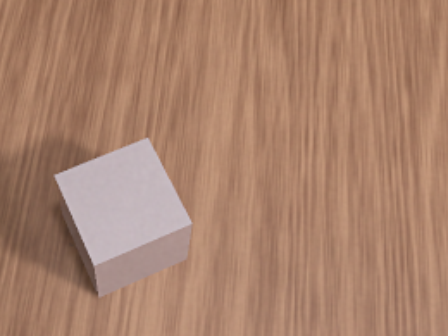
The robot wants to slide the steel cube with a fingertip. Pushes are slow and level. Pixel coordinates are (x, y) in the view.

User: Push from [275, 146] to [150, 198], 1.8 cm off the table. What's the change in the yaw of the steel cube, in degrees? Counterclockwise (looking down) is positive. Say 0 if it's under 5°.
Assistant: 0
